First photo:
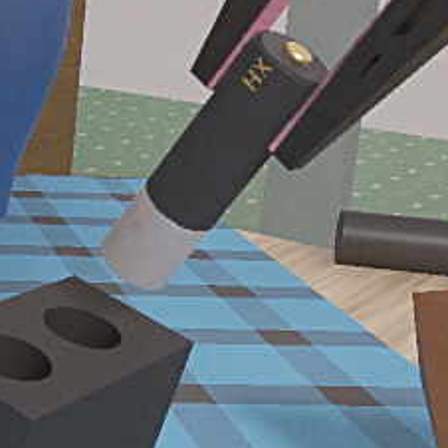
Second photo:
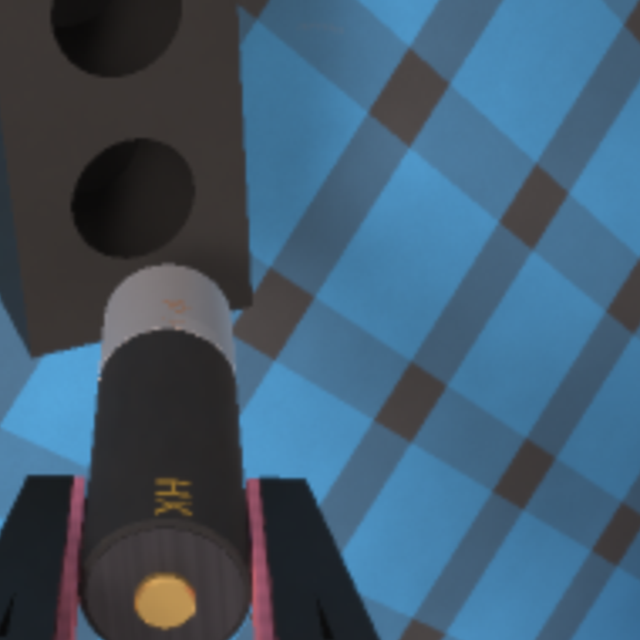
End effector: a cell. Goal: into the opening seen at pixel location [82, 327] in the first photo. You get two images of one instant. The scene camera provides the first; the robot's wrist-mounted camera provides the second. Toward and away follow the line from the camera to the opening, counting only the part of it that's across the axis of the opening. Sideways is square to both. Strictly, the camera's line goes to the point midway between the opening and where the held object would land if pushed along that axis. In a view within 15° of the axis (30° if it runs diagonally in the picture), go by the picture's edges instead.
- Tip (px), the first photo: (132, 263)
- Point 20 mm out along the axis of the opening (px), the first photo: (114, 231)
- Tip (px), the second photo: (167, 321)
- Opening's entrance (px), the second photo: (133, 199)
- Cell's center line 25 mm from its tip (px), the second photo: (166, 436)
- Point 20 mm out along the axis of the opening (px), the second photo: (193, 271)
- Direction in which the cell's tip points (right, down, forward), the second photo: [0.01, -0.39, 0.92]
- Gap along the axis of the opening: 11.7 mm
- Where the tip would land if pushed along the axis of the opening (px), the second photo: (135, 277)
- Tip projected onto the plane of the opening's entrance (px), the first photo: (113, 317)

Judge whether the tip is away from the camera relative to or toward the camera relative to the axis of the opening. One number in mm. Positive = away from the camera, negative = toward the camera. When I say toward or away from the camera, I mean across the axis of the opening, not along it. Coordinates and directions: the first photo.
8.9

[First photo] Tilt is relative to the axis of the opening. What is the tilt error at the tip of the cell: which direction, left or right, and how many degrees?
Left, 16°

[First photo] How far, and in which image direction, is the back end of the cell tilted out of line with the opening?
16° to the right

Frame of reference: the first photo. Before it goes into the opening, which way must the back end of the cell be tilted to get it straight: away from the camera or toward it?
The back end must be tilted 12° away from the camera.
